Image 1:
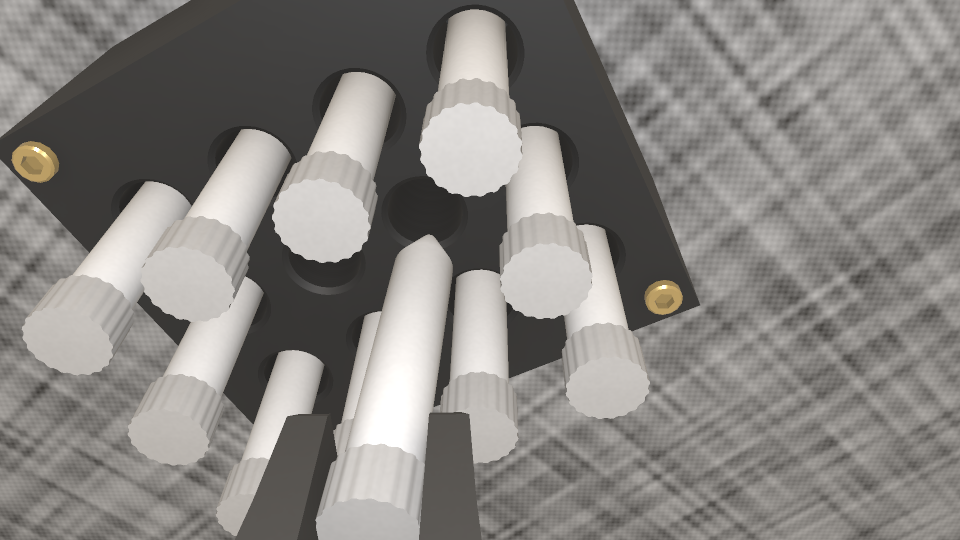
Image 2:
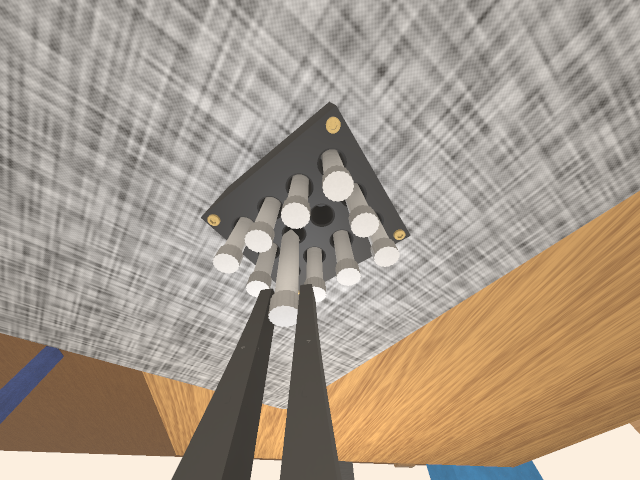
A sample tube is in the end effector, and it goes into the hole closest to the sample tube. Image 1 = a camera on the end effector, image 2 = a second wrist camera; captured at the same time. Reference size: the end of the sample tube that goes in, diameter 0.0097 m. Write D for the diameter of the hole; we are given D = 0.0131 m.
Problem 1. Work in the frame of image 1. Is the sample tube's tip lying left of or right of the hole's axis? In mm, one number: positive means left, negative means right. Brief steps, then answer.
Tip at (429, 240), hole at (424, 214)
Gap along the axis ≈ 2.7 mm
Pushed straight in, it lands at (430, 232)
Its miss has a component of 7.7 px right
Scale that way ≈ 5.73 px/mm
Offset = 7.7 / 5.73 = 1.3 mm
So: -1.3
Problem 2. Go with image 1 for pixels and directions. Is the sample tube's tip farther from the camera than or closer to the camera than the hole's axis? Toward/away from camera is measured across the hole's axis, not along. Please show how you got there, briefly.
Image 1: tip at (429, 240), hole at (424, 214)
Image 2: tip at (291, 231), hole at (294, 234)
Let g be the gap along the axis, d the offset away from image 1's camera, and s the offset to the right in image 1
s ≈ 1.3 mm
In image 1 it looks 4.3 mm out along the axis: 0.5 g + 0.86 d - 0.01 s = 4.3
In image 2 it looks -1.2 mm out along the axis: 0.52 g - 0.84 d + 0.14 s = -1.2
Solving: g = 2.8 mm, d = 3.4 mm
So: farther
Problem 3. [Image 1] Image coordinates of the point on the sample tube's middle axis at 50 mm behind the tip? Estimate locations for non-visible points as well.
(385, 457)
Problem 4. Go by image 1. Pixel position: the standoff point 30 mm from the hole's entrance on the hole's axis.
(410, 320)
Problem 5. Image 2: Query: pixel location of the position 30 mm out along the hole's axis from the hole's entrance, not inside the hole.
(289, 265)
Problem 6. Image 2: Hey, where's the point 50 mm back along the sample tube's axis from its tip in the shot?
(286, 293)
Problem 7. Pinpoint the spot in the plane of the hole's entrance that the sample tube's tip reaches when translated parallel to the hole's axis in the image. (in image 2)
(291, 229)
